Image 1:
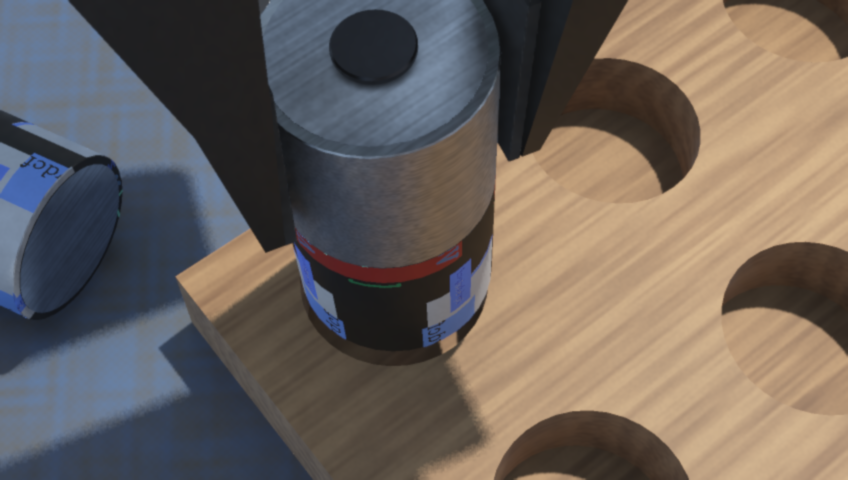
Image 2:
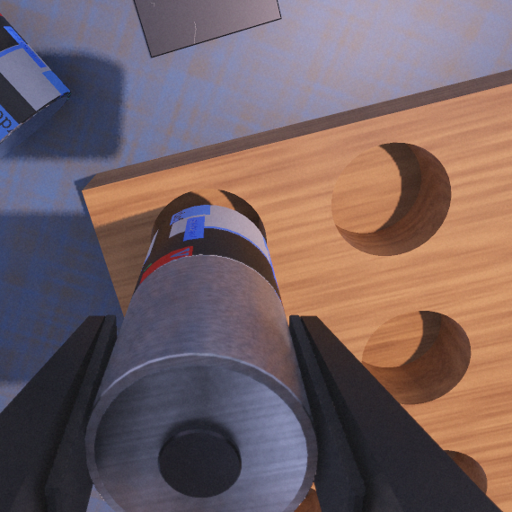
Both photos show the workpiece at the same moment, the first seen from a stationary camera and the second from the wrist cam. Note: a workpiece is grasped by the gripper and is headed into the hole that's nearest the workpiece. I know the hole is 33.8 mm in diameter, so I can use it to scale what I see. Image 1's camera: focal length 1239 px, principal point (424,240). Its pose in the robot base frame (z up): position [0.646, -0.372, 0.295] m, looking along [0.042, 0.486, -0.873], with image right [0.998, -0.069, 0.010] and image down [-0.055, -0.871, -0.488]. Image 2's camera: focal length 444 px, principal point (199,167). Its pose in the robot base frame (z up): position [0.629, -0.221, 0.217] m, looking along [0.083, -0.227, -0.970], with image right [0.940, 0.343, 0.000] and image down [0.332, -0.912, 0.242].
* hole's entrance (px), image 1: (394,279)
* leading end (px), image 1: (396,264)
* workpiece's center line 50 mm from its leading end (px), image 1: (379,98)
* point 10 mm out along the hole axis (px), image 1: (393,252)
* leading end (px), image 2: (208,261)
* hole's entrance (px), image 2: (208,244)
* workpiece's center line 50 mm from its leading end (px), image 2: (202,398)
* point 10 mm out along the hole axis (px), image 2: (209,259)
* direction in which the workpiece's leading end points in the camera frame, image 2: [0.04, -0.24, 0.97]
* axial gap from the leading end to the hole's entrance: 8 mm
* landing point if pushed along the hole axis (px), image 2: (208,249)
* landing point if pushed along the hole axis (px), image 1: (396,286)

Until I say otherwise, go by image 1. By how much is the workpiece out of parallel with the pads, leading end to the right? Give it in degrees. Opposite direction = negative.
2

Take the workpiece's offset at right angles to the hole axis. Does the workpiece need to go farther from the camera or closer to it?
Farther from the camera, by 1 mm.

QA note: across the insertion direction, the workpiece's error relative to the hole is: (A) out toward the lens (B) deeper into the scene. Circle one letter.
A

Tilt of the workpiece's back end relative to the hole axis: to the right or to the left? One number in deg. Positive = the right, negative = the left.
-2

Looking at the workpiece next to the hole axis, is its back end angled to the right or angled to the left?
left

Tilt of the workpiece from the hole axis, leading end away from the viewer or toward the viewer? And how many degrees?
away, 1 degree
